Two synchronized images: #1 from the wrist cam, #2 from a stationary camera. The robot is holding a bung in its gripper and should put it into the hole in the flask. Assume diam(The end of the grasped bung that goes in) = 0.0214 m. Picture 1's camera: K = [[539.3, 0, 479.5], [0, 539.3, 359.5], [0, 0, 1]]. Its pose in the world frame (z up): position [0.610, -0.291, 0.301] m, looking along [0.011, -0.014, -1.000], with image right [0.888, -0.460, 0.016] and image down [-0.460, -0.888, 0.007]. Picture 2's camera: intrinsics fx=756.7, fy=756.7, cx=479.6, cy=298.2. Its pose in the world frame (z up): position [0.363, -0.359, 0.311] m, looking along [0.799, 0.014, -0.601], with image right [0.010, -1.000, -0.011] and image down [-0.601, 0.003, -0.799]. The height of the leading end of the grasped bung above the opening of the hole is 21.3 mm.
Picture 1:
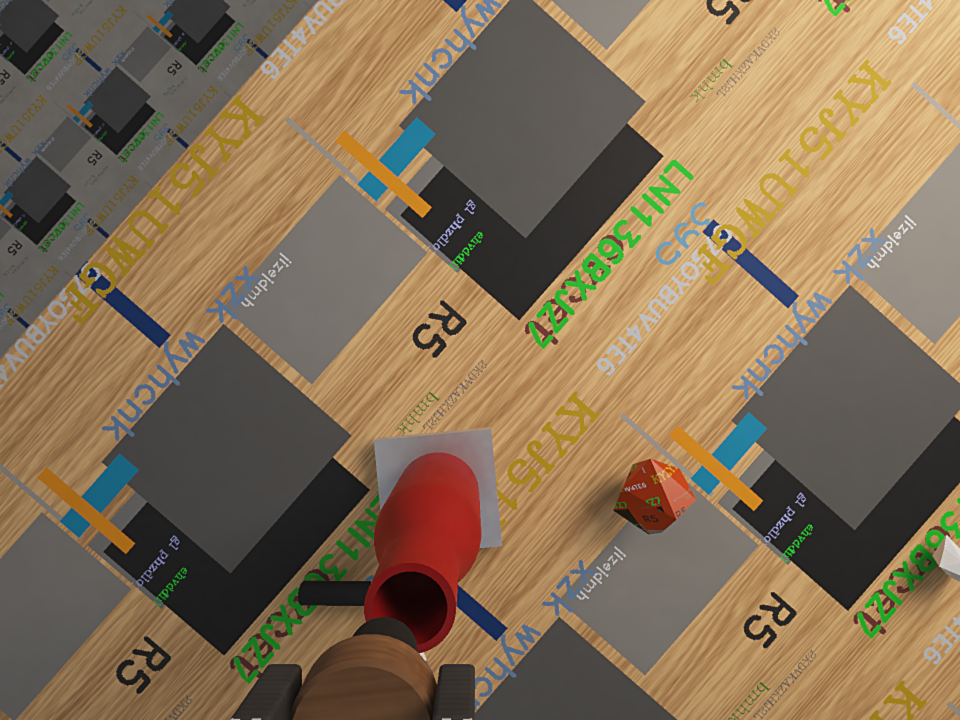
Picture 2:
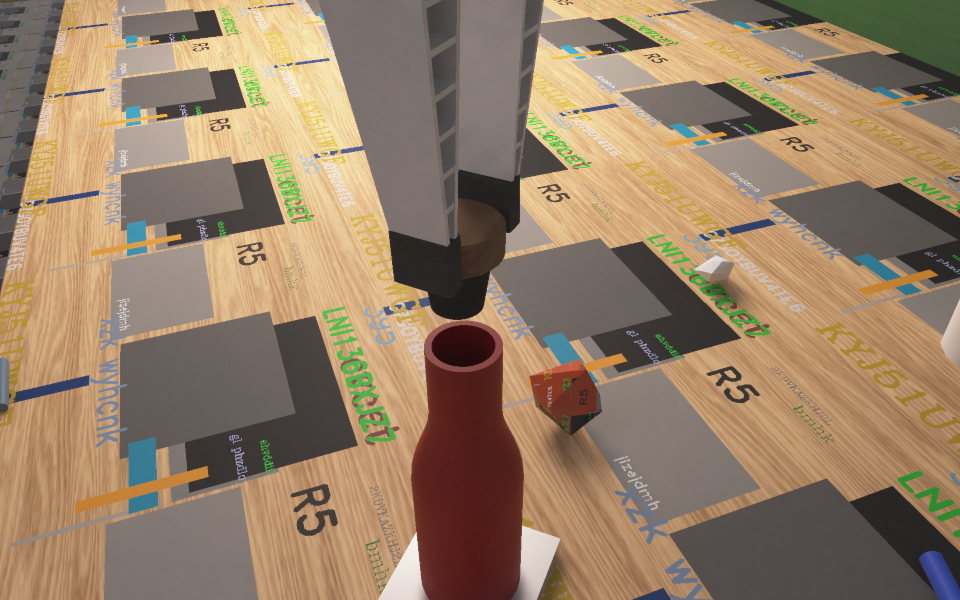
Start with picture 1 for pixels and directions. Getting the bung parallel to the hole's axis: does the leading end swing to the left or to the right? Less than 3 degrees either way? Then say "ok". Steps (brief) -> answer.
Leading end at [383, 650]
20 mm back along its center line: [370, 701]
If it were straight, that would be at [368, 700]
The difference has a component of 2.0 px to the right
At about 4.59 px/mm, that's 2.0 / 4.59 = 0.4 mm
Its tail end leans asin(0.4 / 20) = 1° that way, so its leading end points to the left
Final answer: ok

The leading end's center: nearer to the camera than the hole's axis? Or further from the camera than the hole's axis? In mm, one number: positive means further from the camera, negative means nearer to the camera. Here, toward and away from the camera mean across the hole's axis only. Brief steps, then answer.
Picture 1: leading end at [383, 650], hole at [410, 608]
Picture 2: leading end at [457, 303], hole at [463, 345]
Let g be the gap along the axis, d the offset away from picture 1's camera, and s the offset to the right in picture 1
s ≈ -4.1 mm
In picture 1 it looks 10.9 mm out along the axis: 0.43 g + 0.9 d + 0.02 s = 10.9
In picture 2 it looks 13.5 mm out along the axis: 0.76 g - 0.46 d + 0.46 s = 13.5
Solving: g = 21.4 mm, d = 2.0 mm
Final answer: 2.0

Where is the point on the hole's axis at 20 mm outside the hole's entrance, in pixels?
[401, 644]

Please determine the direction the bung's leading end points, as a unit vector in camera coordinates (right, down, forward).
[-0.04, -0.02, 1.00]

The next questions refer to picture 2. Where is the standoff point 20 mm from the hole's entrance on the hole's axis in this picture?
[461, 298]

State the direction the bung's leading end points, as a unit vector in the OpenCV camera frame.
[-0.01, 0.81, 0.59]

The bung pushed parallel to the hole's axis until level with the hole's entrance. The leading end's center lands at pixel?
[459, 353]

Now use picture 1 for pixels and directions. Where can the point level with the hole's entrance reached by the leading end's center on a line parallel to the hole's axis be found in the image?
[395, 611]

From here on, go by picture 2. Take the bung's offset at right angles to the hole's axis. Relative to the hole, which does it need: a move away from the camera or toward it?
away

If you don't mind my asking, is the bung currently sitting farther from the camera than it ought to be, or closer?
closer

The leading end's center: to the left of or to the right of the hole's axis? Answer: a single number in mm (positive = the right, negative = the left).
-1.6
